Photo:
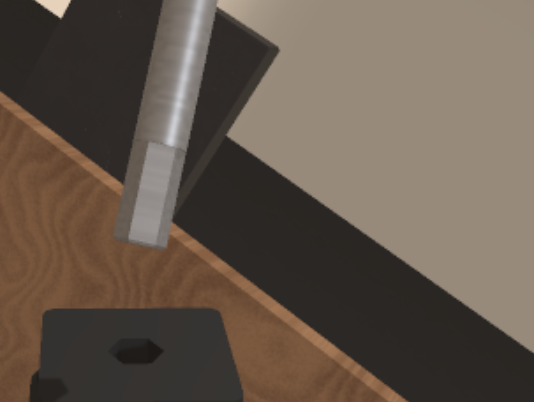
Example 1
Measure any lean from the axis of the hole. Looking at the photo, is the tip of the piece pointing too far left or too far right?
It's pointing too far left.
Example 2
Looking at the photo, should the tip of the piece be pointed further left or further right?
It should be pointed further right.
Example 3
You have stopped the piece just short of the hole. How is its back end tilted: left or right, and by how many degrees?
Right, 11.2°
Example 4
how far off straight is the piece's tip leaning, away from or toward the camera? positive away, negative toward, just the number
-25.3°
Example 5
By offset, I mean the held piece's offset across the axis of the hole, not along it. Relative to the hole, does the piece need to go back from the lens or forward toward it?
Back from the lens, 1.2 mm.
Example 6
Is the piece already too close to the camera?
Yes
